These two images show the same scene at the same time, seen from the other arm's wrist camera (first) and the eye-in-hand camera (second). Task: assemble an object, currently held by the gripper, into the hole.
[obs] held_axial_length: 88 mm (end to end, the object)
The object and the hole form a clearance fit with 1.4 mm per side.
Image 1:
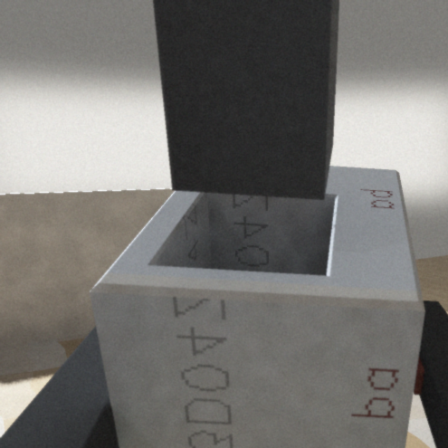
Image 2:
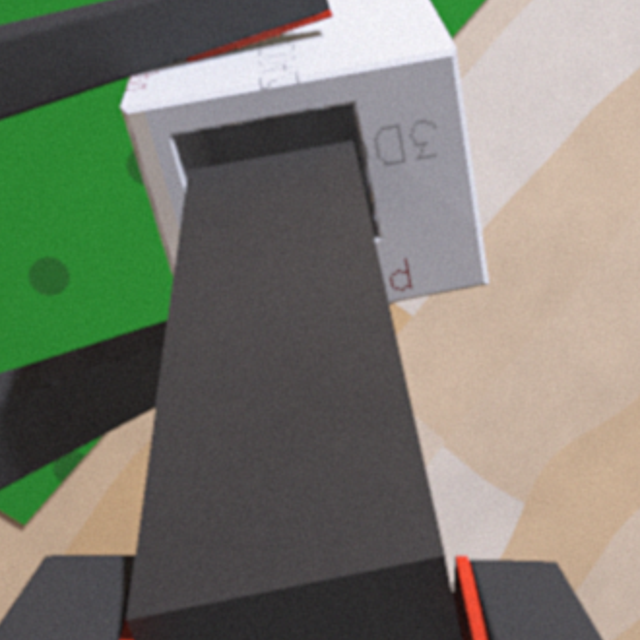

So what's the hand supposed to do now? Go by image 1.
It's lined up and straight, so slide it straight in.
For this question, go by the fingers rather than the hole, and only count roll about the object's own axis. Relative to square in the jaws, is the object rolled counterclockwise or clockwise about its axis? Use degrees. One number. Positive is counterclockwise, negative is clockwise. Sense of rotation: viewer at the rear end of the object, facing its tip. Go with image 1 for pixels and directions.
13
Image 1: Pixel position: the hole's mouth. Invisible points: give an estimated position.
(257, 224)
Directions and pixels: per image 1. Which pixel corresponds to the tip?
(264, 164)
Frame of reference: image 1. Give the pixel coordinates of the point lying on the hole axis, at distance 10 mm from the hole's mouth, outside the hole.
(256, 144)
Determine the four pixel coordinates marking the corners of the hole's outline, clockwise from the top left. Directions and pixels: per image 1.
(206, 187), (335, 195), (326, 274), (151, 263)
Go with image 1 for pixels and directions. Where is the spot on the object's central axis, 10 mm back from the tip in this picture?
(262, 75)
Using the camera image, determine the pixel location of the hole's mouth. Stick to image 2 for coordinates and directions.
(279, 189)
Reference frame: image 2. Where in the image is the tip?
(285, 215)
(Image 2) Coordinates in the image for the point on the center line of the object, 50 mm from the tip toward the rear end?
(296, 405)
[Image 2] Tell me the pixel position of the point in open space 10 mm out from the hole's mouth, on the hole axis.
(281, 216)
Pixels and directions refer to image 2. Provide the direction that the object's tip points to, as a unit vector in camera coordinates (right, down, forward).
[-0.16, -0.56, 0.81]
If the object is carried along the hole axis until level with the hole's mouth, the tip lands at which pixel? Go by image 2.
(283, 194)
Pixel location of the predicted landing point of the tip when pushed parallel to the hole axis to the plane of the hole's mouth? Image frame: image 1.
(265, 223)
